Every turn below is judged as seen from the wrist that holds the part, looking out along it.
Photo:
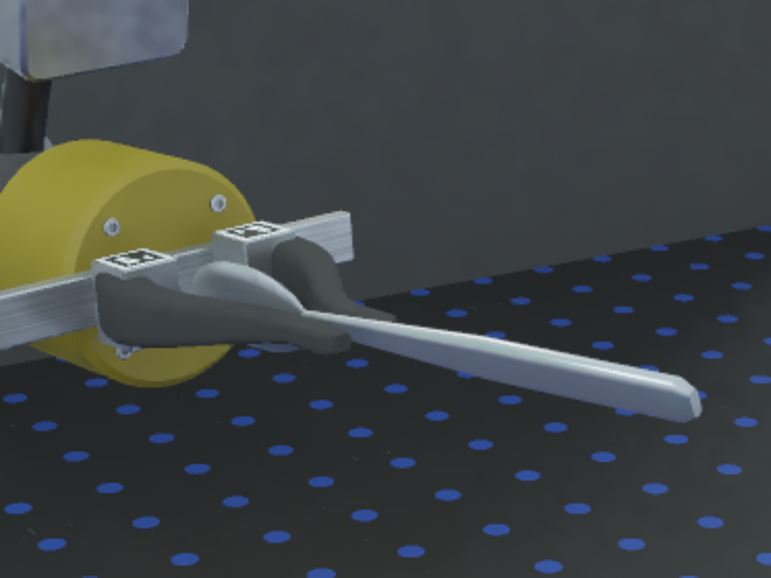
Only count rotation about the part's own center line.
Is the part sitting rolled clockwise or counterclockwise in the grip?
clockwise
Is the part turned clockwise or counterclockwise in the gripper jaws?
clockwise
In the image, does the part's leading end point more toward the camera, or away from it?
toward
